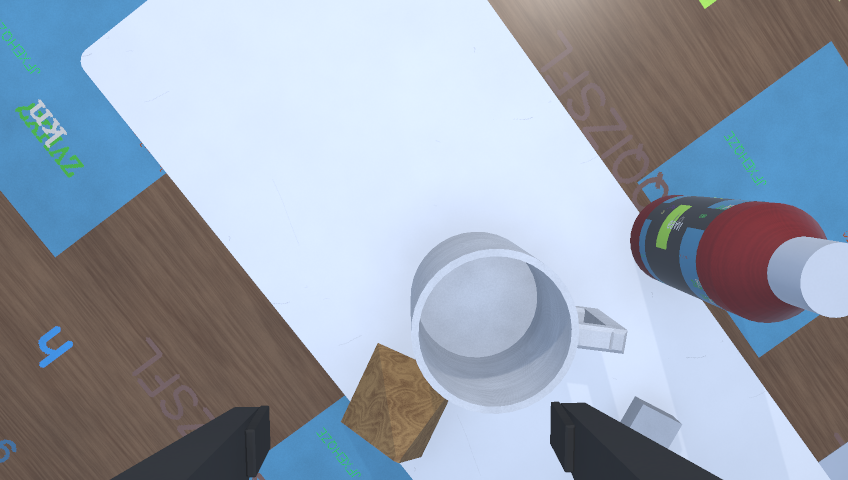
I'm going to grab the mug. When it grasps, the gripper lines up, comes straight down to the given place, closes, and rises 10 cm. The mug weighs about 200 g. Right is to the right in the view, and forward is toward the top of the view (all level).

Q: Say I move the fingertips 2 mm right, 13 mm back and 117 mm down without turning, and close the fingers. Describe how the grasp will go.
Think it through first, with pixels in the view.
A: Open fingertips: [332, 350] and [495, 348]
Their height above the table: 90 mm
Way in: clear.
Between the pads: nothing. They close 7 mm short of it.
Answer: The fingers miss it, and close on air.
